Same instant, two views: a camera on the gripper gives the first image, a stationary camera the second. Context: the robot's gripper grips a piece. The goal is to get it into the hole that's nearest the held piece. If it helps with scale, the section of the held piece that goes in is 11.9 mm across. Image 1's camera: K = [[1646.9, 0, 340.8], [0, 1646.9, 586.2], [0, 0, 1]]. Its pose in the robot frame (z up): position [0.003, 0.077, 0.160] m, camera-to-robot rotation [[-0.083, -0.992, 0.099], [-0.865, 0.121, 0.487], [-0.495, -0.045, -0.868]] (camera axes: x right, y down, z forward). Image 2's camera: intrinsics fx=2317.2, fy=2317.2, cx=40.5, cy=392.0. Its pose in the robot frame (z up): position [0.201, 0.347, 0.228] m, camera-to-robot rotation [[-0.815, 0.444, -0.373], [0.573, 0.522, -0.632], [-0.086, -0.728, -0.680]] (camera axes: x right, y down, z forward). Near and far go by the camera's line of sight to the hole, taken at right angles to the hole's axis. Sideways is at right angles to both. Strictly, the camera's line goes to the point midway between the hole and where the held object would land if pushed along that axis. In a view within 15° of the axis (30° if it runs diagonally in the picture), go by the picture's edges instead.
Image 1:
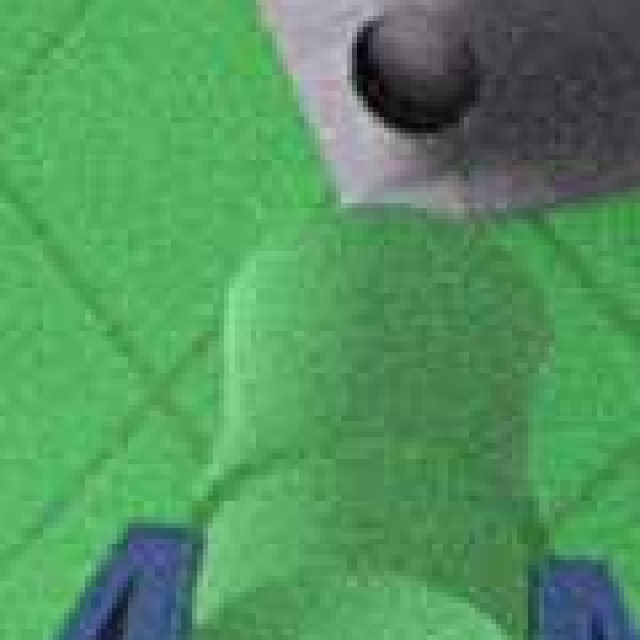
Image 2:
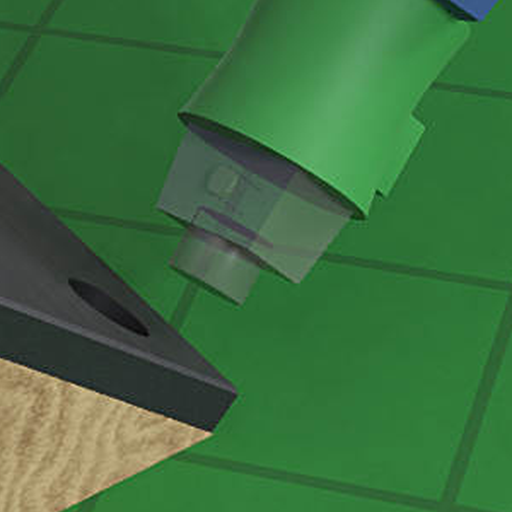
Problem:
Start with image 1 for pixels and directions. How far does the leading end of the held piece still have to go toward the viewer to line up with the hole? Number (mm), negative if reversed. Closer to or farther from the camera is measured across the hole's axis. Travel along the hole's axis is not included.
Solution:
+9.1
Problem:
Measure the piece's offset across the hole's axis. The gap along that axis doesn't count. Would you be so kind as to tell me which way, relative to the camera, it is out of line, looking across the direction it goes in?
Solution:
Away from the camera
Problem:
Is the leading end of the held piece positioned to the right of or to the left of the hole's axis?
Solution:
right
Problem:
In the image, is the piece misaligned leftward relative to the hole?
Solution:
No
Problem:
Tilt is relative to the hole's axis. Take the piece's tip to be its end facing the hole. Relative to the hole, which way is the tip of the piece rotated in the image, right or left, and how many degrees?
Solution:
Left, 14 degrees
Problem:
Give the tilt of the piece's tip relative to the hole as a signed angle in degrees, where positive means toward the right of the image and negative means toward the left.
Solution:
-14°
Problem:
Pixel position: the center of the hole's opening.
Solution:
(414, 76)
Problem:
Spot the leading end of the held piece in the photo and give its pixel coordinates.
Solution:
(395, 218)
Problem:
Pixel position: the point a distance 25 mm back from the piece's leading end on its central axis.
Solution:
(381, 382)
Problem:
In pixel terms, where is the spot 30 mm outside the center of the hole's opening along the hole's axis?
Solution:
(311, 238)
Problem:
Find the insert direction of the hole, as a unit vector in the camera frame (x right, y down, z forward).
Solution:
[0.33, -0.68, 0.66]
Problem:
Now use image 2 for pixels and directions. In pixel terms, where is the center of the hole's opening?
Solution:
(109, 307)
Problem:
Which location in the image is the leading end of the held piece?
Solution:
(203, 285)
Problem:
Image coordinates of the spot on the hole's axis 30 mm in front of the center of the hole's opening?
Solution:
(231, 127)
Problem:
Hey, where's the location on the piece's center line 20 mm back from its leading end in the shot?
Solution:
(274, 161)
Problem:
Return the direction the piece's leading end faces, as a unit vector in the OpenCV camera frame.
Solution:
[-0.49, 0.87, -0.01]
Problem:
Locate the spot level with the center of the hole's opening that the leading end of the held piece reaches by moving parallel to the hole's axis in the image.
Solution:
(168, 337)
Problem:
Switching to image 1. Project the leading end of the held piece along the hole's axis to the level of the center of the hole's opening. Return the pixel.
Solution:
(422, 172)
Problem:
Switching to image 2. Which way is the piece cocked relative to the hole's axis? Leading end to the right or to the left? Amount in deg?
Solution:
right, 5°
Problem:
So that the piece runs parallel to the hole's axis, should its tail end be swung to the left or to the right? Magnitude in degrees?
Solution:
right, 5°
